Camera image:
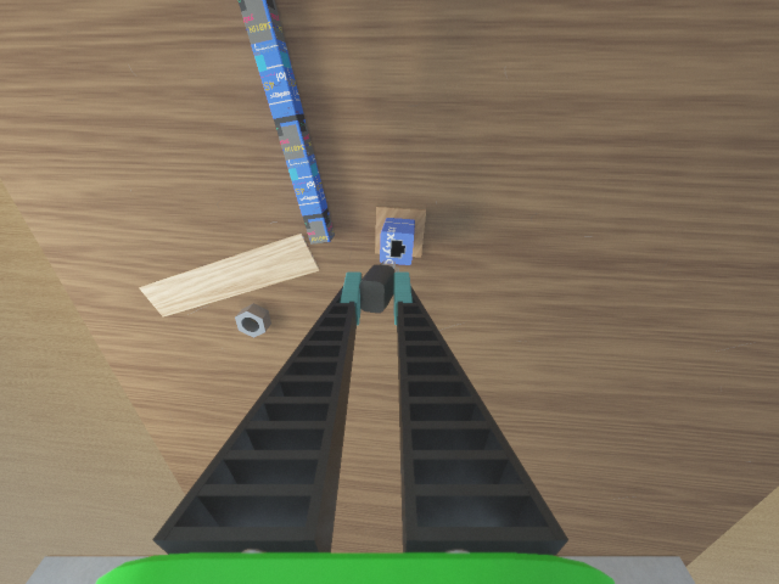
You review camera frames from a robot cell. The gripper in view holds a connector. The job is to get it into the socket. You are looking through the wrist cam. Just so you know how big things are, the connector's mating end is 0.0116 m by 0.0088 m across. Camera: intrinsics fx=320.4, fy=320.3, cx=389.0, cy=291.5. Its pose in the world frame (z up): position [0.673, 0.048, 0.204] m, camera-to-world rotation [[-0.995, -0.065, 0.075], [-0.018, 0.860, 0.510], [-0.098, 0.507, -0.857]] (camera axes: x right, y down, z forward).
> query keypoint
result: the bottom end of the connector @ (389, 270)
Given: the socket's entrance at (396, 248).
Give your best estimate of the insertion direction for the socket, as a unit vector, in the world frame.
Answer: [0.00, 0.00, -1.00]
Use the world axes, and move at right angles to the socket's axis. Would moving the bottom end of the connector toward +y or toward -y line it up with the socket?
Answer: +y
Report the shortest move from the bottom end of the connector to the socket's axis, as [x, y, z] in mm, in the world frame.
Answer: [-0.3, 5.7, 0.0]
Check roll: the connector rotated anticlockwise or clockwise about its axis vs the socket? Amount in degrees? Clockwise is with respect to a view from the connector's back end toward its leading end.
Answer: Anticlockwise, 3°
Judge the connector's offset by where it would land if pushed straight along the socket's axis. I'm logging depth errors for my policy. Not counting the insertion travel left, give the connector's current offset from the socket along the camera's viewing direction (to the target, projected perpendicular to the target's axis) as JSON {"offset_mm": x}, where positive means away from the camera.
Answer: {"offset_mm": -6}
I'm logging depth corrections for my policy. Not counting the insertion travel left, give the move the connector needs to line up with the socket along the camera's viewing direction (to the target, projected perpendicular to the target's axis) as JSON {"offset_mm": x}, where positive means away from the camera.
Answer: {"offset_mm": 6}
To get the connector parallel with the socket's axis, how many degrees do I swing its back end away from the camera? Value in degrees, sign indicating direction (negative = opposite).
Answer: 4
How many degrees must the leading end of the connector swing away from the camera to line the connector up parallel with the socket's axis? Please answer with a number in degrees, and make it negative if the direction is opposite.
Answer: -4
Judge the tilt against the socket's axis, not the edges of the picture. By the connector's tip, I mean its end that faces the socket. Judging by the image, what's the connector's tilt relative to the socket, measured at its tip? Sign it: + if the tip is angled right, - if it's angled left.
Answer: 9°
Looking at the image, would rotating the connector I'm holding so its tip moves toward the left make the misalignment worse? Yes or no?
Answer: No
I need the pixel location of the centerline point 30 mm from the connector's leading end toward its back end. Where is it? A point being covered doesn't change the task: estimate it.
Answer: (375, 292)
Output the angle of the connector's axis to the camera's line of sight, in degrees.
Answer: 24°
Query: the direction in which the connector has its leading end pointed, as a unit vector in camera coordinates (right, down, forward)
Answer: [0.23, -0.41, 0.89]
